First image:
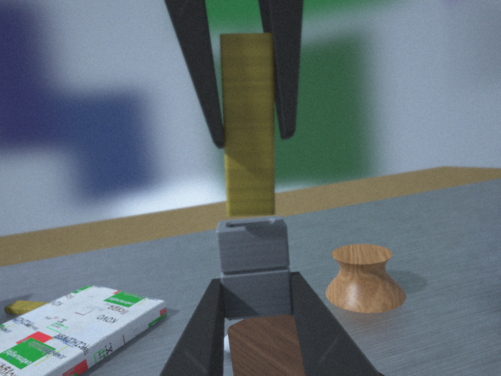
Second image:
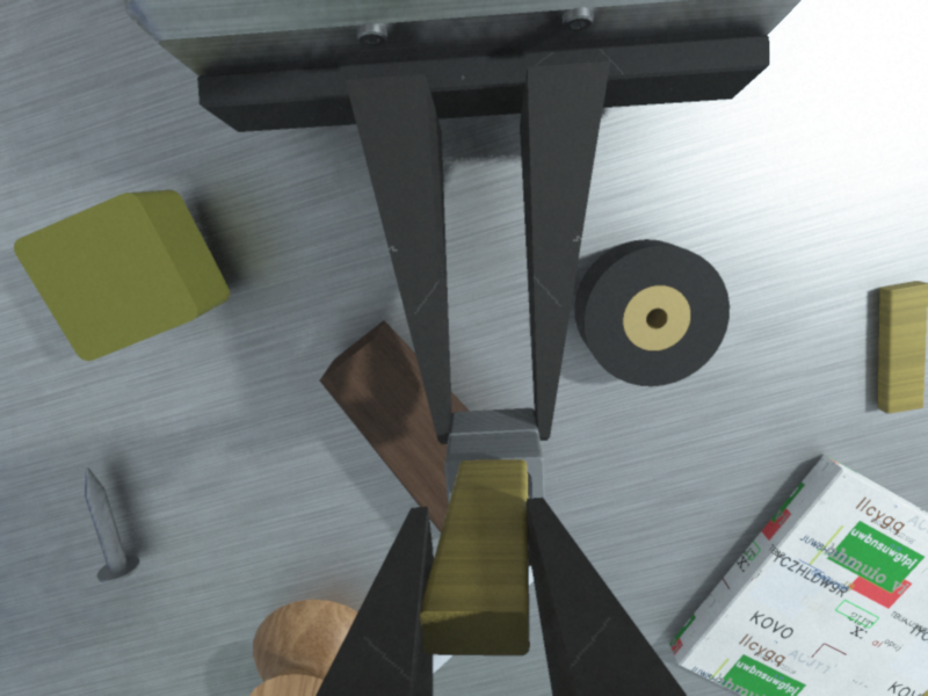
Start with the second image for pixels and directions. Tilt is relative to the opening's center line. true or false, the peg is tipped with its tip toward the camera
false
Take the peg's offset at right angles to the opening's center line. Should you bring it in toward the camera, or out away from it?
Out away from it
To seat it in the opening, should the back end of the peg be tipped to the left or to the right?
right
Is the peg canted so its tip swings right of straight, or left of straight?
Right
